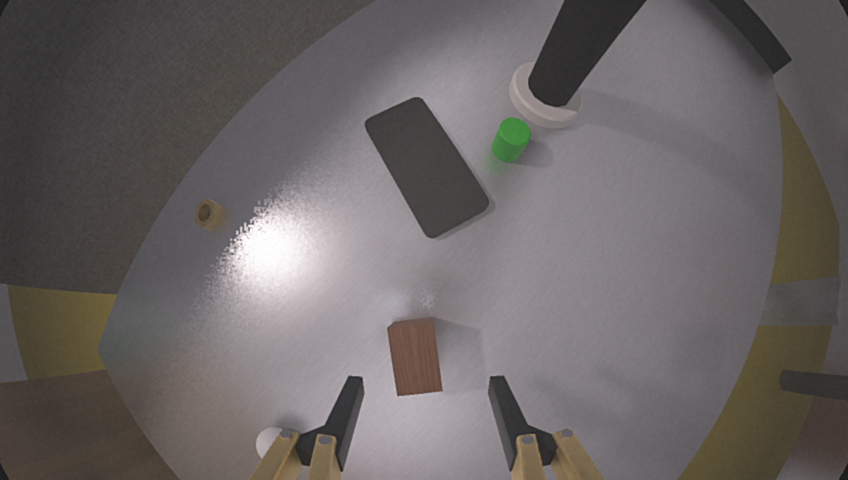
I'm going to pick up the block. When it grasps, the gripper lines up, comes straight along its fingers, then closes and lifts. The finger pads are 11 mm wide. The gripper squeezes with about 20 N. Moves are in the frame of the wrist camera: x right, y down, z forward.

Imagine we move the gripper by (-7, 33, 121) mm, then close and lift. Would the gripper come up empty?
No

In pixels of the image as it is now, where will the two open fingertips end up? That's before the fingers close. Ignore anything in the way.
(383, 355) and (450, 355)

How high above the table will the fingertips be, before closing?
19 mm

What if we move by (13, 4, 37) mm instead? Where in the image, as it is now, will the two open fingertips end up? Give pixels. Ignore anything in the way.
(397, 364) and (497, 362)

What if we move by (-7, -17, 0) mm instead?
(347, 351) and (476, 353)

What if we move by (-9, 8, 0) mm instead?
(346, 398) and (468, 400)

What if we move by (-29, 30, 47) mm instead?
(337, 389) and (426, 393)
